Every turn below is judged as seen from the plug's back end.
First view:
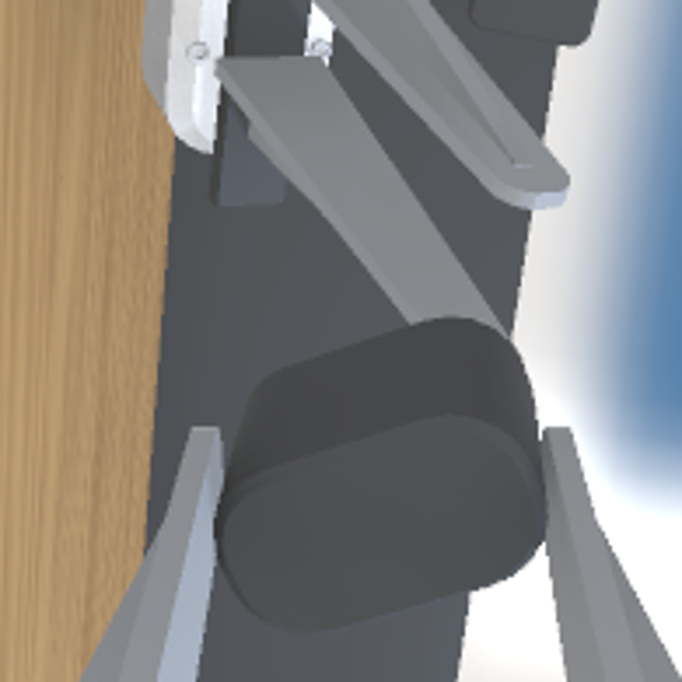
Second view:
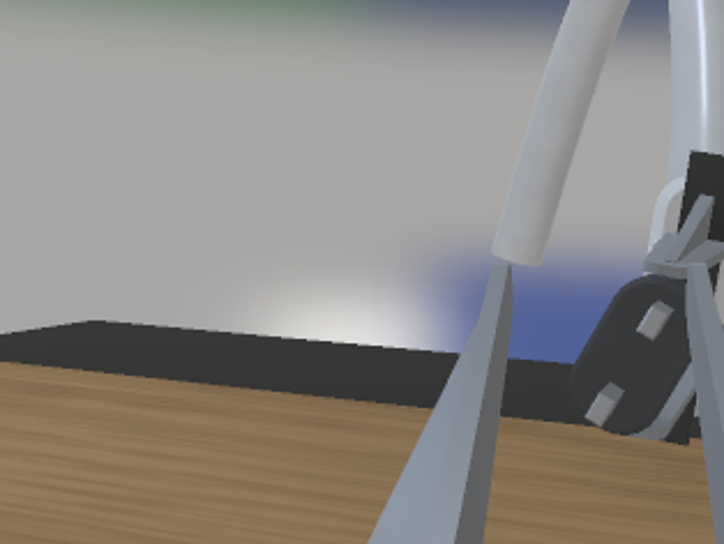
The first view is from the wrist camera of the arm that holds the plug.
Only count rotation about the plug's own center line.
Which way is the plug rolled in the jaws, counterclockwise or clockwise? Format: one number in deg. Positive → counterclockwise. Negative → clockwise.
21
